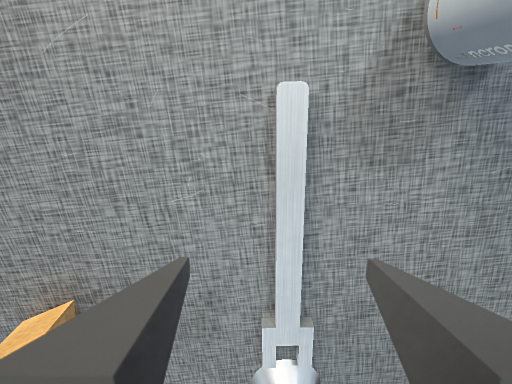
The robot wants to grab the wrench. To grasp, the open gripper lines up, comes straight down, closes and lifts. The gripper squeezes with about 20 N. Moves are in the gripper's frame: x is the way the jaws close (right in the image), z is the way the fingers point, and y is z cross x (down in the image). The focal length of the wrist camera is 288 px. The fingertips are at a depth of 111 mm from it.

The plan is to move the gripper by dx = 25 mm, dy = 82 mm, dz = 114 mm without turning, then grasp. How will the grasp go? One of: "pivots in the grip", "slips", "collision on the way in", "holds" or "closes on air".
closes on air

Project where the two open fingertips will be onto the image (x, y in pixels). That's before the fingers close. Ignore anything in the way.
[253, 270] and [333, 271]

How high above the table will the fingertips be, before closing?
21 mm

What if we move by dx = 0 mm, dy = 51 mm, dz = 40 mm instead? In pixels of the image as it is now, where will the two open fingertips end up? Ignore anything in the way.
[210, 300] and [328, 301]

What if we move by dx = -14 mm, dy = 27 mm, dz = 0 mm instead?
[159, 320] and [323, 321]

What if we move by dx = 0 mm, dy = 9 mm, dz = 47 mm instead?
[209, 230] and [332, 231]

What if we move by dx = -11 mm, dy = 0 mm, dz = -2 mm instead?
[158, 268] and [339, 270]

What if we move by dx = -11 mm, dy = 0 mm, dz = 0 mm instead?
[162, 265] and [339, 267]

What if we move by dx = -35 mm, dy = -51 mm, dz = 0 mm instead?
[71, 128] and [282, 131]
